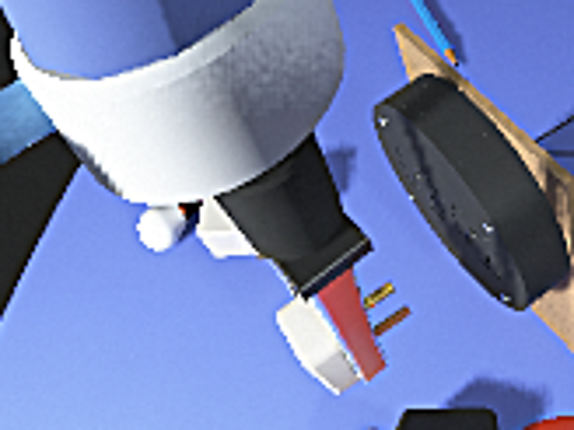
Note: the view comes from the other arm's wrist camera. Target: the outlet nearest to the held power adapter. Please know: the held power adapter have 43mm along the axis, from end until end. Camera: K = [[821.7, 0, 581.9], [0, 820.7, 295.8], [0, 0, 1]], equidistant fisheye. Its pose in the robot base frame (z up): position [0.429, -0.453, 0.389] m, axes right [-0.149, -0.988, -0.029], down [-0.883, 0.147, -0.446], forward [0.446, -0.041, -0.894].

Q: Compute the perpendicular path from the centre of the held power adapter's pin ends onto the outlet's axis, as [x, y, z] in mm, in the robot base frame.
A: [2.6, 1.7, -11.7]

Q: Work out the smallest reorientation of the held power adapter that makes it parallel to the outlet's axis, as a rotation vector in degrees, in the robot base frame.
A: [4, 2, 5]

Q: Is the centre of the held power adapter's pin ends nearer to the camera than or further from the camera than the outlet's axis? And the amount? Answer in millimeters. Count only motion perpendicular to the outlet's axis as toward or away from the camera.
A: Can't tell exactly from this view: somewhere between 31 mm nearer and 3 mm nearer. I'd look again from closer, or from another side.

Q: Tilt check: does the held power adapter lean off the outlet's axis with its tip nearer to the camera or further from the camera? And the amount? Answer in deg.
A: nearer, 6°

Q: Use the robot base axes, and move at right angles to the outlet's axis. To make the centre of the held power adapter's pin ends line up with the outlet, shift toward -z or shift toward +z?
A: -z

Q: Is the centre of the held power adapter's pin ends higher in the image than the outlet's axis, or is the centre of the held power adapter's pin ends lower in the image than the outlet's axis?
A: higher

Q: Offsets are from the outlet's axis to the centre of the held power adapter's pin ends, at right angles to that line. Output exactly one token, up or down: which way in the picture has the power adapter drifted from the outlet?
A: up

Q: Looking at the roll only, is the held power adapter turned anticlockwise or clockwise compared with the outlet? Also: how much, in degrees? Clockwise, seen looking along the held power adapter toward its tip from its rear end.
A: Hard to tell from this view: somewhere between 18° clockwise and 20° anticlockwise. I'd look again from closer, or from another side.
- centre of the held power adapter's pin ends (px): (397, 291)
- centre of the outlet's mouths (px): (476, 242)
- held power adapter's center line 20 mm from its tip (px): (354, 321)
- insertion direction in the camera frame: [0.75, -0.60, 0.27]
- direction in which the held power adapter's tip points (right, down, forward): [0.80, -0.57, 0.18]
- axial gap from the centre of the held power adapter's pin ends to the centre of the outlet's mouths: 39 mm
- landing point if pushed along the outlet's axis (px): (476, 232)
